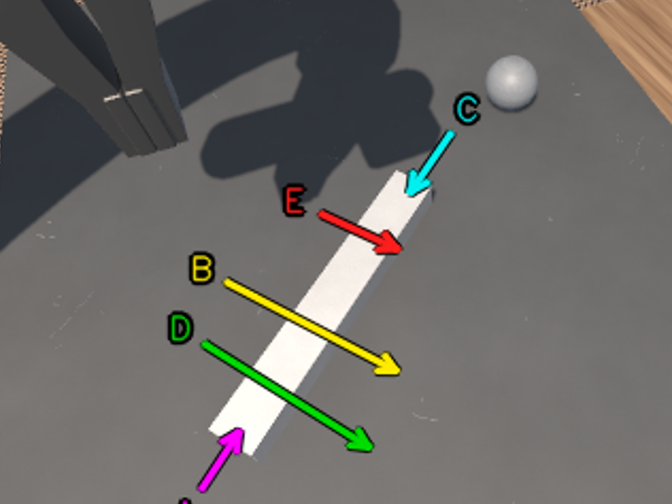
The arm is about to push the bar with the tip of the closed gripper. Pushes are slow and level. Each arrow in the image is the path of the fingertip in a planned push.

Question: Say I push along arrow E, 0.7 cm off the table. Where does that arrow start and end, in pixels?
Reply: From [321, 214] to [396, 248]

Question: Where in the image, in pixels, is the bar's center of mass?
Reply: [337, 299]

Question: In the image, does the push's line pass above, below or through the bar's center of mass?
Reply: Above it

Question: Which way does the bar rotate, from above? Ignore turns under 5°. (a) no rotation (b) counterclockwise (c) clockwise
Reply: c
